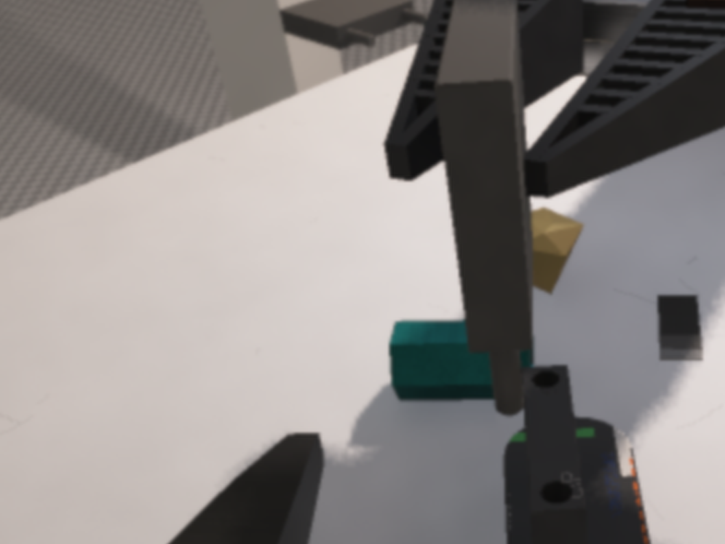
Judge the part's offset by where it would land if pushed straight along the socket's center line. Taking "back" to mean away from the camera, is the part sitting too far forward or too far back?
too far back
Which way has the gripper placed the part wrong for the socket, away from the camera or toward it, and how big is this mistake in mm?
Away from the camera, 8 mm.
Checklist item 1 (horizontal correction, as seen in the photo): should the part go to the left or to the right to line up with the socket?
Right
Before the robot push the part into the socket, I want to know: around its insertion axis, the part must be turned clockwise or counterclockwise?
Counterclockwise
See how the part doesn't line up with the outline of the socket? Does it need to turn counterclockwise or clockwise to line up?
counterclockwise
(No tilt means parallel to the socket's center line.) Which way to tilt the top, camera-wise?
Toward the camera.
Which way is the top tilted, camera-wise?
Away from the camera.
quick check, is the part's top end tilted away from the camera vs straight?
yes
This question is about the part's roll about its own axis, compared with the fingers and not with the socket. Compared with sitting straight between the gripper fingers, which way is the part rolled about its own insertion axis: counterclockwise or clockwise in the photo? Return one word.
counterclockwise
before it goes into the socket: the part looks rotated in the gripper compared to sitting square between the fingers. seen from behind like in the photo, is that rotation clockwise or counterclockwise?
counterclockwise
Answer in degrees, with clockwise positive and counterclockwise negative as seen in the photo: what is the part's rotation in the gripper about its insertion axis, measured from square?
-24°
